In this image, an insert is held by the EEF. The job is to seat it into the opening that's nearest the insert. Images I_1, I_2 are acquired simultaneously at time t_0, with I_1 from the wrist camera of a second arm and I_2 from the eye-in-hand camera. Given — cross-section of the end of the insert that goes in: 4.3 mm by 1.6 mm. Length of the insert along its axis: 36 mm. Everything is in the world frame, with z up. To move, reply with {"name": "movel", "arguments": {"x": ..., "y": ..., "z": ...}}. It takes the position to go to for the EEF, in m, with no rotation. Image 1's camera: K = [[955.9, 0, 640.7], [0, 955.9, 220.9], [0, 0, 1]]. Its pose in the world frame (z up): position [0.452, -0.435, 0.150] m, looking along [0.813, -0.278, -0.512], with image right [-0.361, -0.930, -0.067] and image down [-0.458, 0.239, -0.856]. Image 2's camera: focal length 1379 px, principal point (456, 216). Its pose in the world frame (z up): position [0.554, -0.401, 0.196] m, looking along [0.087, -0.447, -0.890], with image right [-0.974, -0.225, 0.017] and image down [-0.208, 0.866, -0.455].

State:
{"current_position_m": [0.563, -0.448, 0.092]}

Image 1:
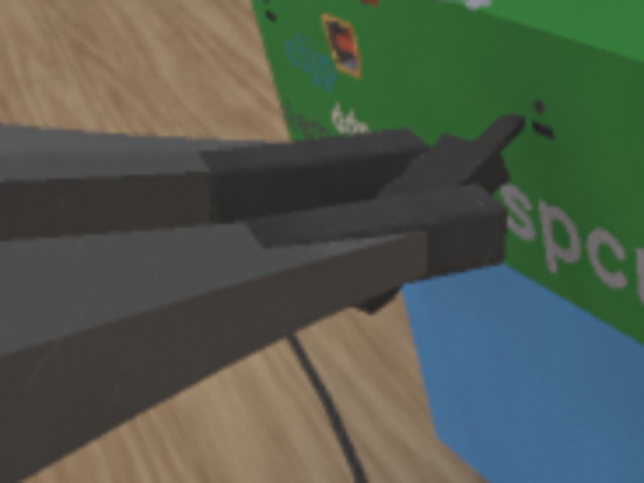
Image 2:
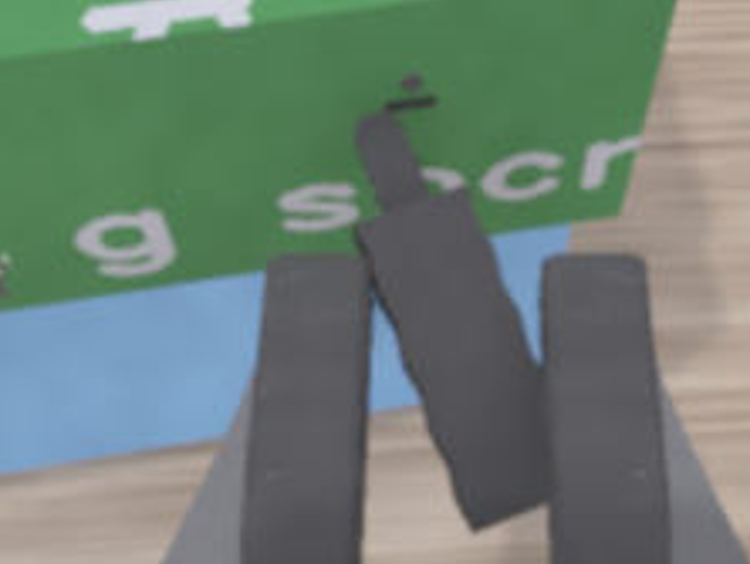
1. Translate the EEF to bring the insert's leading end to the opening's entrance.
{"name": "movel", "arguments": {"x": 0.560, "y": -0.451, "z": 0.091}}
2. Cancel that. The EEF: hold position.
{"name": "movel", "arguments": {"x": 0.563, "y": -0.448, "z": 0.092}}
